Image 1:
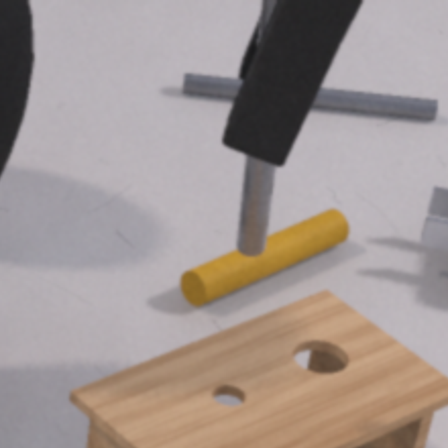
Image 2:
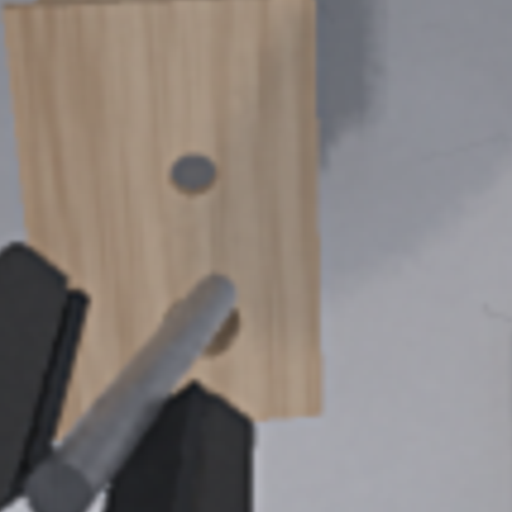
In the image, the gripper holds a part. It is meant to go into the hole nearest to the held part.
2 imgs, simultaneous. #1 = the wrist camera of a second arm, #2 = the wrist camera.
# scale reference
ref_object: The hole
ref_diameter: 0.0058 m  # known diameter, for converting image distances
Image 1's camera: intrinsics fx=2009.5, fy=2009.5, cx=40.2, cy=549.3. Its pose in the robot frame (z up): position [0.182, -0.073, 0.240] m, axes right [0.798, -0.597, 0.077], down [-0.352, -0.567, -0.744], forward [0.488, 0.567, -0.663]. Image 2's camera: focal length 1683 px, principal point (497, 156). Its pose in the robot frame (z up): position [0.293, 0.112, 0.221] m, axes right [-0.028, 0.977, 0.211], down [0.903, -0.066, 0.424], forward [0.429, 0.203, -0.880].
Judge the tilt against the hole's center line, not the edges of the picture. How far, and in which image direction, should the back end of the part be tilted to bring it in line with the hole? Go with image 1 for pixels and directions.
2° to the right
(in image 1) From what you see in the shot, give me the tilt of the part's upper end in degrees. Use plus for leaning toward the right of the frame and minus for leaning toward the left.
-2°
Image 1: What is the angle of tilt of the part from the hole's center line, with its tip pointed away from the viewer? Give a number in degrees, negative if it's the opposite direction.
21
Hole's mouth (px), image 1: (228, 395)
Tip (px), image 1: (251, 244)
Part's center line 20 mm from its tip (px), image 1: (260, 165)
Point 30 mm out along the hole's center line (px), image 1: (255, 246)
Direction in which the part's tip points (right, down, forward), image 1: [0.02, 0.46, 0.89]
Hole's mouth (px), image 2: (193, 175)
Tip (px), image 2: (214, 295)
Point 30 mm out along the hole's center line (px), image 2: (208, 297)
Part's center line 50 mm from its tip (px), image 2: (95, 448)
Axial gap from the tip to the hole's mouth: 30 mm
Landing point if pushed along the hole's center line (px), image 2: (199, 172)
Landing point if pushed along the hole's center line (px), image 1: (225, 393)
